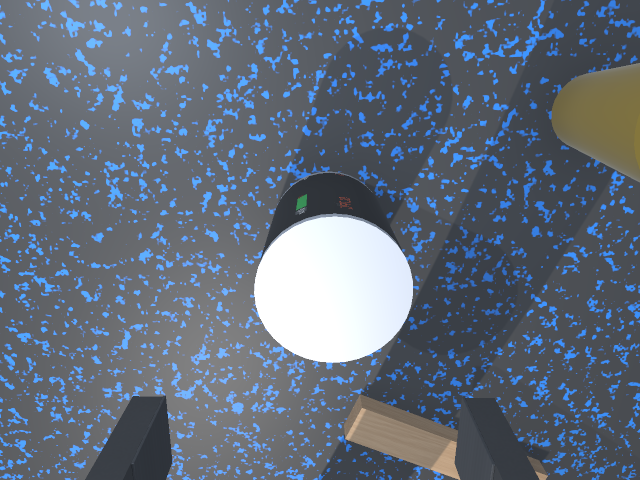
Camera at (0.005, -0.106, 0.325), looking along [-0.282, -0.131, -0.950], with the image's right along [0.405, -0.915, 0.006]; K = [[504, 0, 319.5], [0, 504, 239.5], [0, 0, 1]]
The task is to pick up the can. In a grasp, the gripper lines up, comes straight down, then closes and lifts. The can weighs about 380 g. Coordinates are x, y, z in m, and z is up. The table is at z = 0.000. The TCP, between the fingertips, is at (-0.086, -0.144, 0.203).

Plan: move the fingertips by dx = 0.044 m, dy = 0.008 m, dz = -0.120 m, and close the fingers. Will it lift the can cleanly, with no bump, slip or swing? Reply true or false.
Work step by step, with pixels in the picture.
Open fingertips: (251, 191) and (422, 192)
Their height above the table: 0.083 m
Way in: clear.
The fingers overlap it by 0.027 m from their tips.
They only catch its edge, so the first finger pushes it aside.
Answer: false

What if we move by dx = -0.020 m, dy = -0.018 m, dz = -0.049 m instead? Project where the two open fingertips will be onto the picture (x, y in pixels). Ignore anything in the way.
(230, 400) and (440, 401)
